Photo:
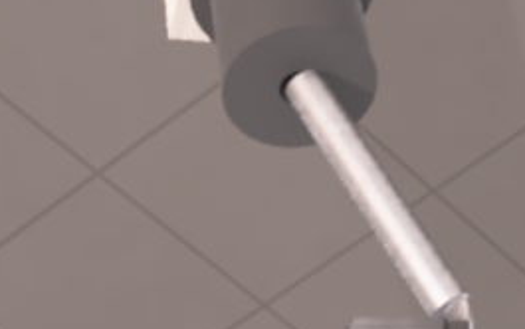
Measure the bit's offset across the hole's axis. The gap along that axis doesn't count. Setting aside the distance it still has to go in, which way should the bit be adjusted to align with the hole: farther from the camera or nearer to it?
Farther
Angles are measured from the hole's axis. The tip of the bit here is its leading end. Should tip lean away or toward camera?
away
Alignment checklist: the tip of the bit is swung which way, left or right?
left
